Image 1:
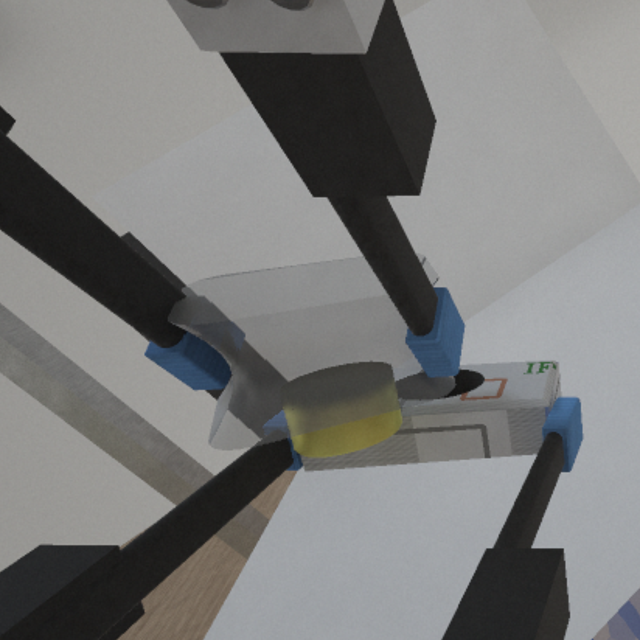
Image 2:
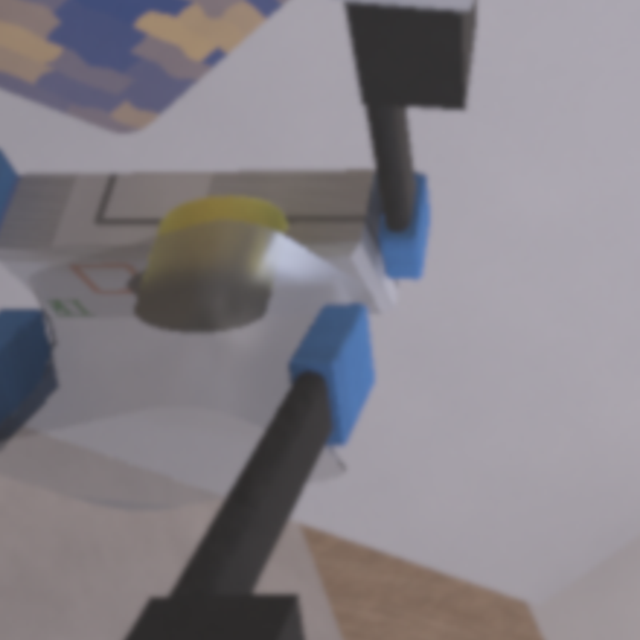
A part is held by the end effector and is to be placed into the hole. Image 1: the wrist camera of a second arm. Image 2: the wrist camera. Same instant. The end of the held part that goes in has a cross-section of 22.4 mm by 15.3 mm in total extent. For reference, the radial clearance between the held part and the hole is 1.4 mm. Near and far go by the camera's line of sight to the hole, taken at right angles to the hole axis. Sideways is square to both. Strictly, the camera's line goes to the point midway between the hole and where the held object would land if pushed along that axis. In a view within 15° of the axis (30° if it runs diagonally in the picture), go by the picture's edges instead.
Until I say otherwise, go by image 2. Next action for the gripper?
Turn the part 25 degrees clockwise, as seen from its back end. Shift the part 28.0 mm to the far side. Then guide it straight in.

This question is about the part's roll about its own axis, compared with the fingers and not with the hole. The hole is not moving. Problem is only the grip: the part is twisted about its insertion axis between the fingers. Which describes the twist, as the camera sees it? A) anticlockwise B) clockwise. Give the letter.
A

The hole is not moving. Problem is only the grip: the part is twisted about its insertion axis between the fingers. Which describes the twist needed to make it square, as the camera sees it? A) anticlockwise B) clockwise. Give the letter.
B
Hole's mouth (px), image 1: (437, 383)
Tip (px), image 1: (351, 436)
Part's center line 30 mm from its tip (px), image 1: (324, 320)
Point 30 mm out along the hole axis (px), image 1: (420, 282)
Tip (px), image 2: (224, 221)
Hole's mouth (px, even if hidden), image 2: (200, 289)
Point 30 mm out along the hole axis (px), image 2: (154, 457)
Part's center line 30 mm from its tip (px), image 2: (175, 402)
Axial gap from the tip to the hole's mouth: 0.1 mm
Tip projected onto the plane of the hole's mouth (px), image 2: (224, 220)
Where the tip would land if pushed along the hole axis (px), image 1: (351, 437)

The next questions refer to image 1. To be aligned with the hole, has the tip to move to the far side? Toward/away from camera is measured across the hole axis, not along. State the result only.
Yes

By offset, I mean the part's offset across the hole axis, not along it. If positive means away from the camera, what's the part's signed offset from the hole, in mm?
-18.0 mm
